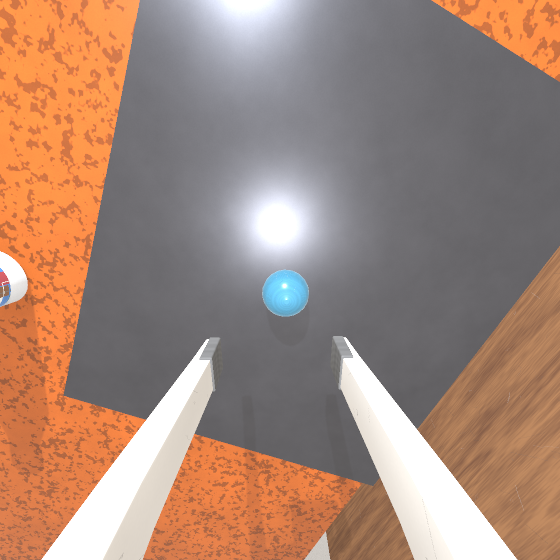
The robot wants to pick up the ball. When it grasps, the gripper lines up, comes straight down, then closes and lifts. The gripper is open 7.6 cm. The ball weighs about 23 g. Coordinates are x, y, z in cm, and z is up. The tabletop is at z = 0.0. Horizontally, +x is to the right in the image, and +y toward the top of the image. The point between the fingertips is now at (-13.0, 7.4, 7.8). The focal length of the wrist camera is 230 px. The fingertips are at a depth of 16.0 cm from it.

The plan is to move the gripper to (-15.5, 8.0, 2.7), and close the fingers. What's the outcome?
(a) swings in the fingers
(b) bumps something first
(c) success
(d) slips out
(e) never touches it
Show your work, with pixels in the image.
Open fingertips: (206, 312) and (290, 312)
Their height above the table: 2.7 cm
Way in: a finger hits the ball at (292, 306).
Answer: b

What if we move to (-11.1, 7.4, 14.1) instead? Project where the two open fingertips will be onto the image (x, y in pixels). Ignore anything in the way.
(233, 438) and (407, 435)

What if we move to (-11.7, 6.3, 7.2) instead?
(242, 360) and (345, 359)

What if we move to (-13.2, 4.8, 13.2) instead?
(198, 459) and (348, 456)

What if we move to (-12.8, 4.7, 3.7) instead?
(236, 350) and (321, 349)

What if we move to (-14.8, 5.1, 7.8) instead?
(198, 379) and (303, 378)

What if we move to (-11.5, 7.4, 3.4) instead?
(250, 322) and (336, 321)

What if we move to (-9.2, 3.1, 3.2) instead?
(276, 362) and (356, 361)

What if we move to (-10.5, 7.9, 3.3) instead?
(262, 316) and (348, 315)
